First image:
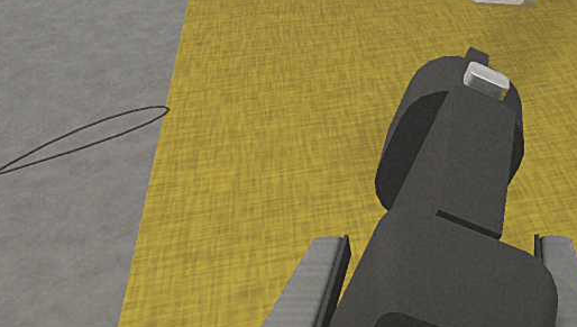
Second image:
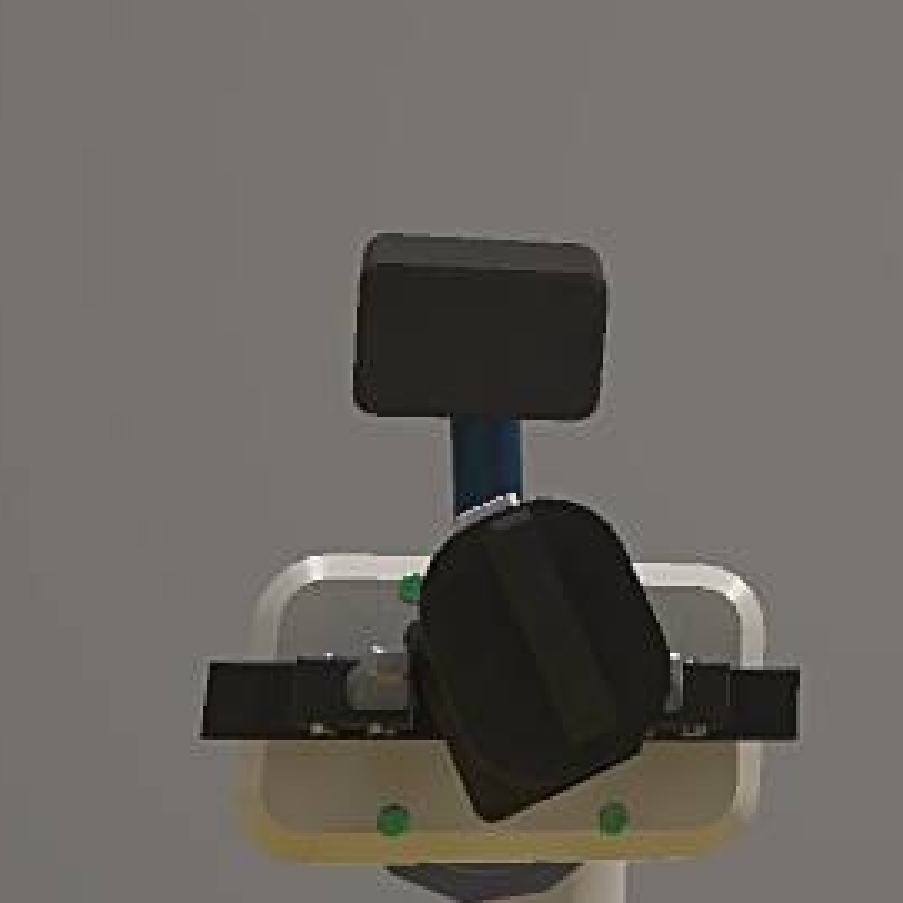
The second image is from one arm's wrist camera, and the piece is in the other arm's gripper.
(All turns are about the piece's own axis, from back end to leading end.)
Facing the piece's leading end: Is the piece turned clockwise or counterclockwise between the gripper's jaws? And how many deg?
counterclockwise, 27°
